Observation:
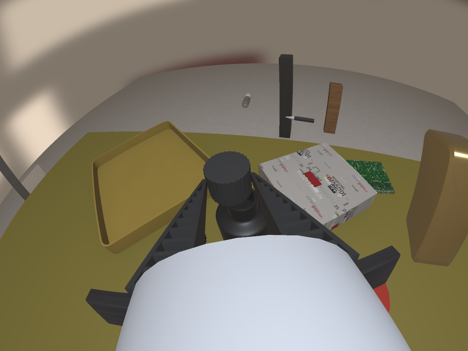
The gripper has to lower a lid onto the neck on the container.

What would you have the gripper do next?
Move the lid 7 mm right and 3 mm closer to the camera. Then push it straight on.
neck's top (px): (241, 197)
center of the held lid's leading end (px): (230, 189)
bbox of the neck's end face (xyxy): [225, 185, 256, 209]
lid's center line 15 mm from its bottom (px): (228, 175)
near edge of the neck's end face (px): (243, 209)
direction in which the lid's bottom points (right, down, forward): [0.11, 0.70, 0.71]
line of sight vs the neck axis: 38.9°
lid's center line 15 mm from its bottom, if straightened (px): (227, 174)
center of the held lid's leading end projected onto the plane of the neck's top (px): (232, 196)
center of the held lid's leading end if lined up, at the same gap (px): (240, 190)
